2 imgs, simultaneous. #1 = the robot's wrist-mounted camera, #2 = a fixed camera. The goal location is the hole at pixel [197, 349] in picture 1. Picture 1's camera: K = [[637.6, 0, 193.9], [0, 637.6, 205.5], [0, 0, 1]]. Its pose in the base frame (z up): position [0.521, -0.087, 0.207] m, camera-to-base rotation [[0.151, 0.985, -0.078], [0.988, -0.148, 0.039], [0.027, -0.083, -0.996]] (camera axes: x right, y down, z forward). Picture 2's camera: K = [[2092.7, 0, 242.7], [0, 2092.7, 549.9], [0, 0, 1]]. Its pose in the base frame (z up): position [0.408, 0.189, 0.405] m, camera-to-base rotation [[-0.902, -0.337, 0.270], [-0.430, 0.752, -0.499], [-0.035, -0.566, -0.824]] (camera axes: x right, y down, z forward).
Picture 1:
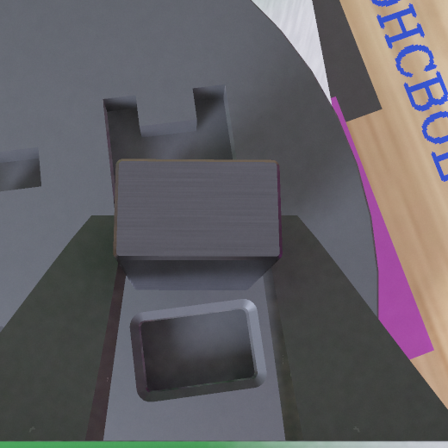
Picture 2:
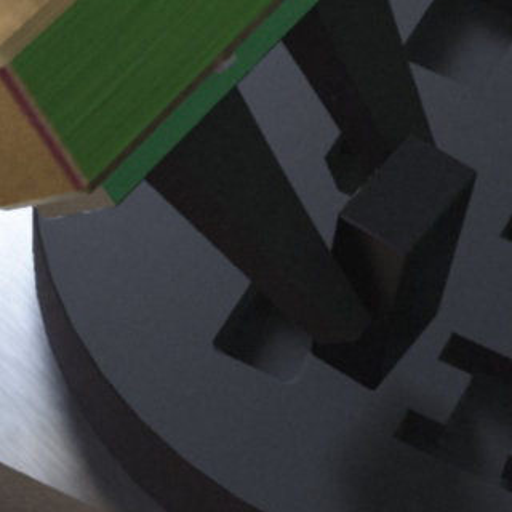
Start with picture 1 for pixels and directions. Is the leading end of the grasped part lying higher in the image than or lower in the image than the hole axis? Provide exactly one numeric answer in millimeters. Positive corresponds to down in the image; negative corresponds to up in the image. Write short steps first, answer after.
Leading end at (191, 254), hole at (197, 349)
Gap along the axis ≈ 11.0 mm
Pushed straight in, it lands at (191, 260)
Its miss has a component of 88.7 px up in the image
Scale that way ≈ 4.09 px/mm
Offset = 88.7 / 4.09 = 21.7 mm
So: -21.7
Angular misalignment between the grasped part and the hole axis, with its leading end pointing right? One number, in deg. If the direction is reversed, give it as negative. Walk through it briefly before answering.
Leading end at (191, 254)
30 mm back along its center line: (195, 229)
If it were straight, that would be at (192, 231)
The difference has a component of 2.6 px right
At about 5.32 px/mm, that's 2.6 / 5.32 = 0.5 mm
Its back end leans asin(0.5 / 30) = 1° that way, so its leading end points left
So: -1
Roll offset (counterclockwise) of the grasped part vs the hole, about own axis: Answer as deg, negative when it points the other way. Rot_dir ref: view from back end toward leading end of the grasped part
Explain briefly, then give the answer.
Across its leading end, its midline runs from (136, 254) to (246, 254)
Matched to the hole, that would run from (136, 261) to (246, 247)
So it's rolled about 8° clockwise
So: -8
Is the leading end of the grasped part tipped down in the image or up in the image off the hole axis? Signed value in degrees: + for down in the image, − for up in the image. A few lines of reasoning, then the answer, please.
Leading end at (191, 254)
30 mm back along its center line: (195, 229)
If it were straight, that would be at (192, 231)
The difference has a component of 2.1 px up in the image
At about 5.24 px/mm, that's 2.1 / 5.24 = 0.4 mm
Its back end leans asin(0.4 / 30) = 1° that way, so its leading end points down in the image
So: 1
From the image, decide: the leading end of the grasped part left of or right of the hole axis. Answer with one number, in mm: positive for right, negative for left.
-1.5
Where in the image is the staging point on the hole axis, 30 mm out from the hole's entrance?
(199, 349)
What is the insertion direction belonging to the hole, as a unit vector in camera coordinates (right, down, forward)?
[-0.01, 0.22, 0.98]
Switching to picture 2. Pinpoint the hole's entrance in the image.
(282, 318)
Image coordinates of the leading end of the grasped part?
(374, 333)
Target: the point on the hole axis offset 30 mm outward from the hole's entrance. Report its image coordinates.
(296, 232)
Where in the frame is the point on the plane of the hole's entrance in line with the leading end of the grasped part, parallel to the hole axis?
(367, 363)
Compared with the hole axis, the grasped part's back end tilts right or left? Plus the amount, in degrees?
0°
